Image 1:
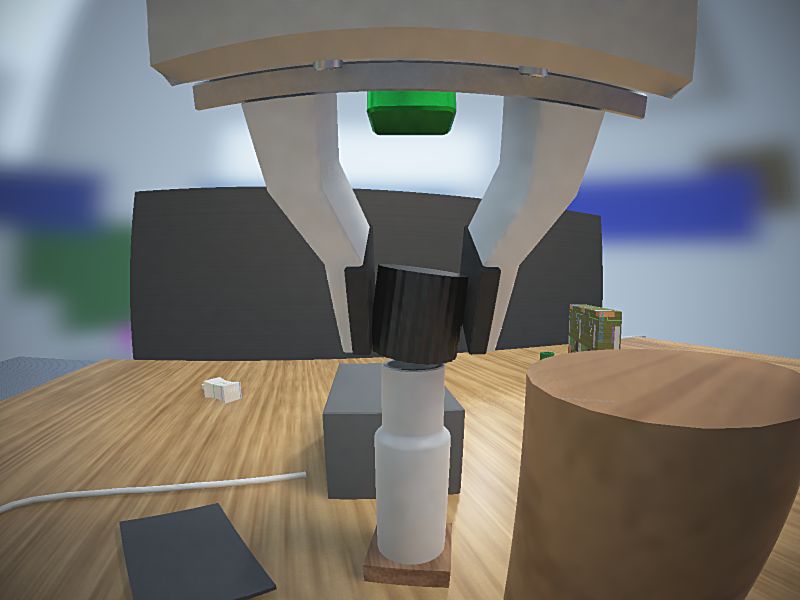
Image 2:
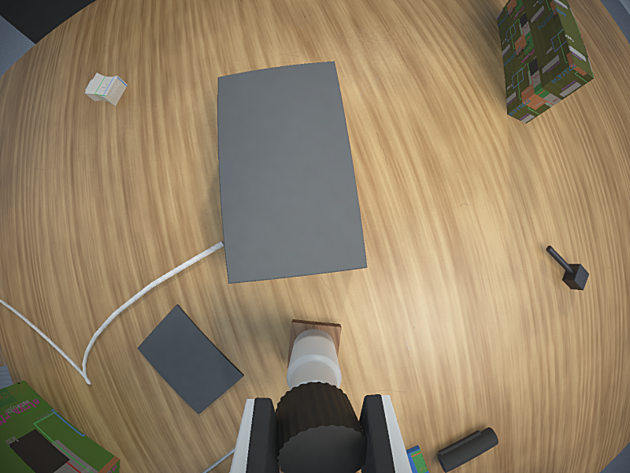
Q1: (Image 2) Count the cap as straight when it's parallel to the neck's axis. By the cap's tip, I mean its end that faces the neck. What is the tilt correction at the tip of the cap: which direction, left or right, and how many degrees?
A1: Right, 7°

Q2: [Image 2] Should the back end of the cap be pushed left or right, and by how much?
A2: Left, 7°

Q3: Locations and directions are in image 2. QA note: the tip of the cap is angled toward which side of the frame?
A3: Left

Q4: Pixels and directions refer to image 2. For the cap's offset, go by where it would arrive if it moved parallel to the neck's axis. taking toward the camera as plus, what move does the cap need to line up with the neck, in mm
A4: +1.1 mm

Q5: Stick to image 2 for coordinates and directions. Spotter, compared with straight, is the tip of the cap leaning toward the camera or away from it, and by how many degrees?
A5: Toward the camera, 6°

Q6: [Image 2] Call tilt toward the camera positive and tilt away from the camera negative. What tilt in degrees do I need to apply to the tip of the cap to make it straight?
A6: -6°
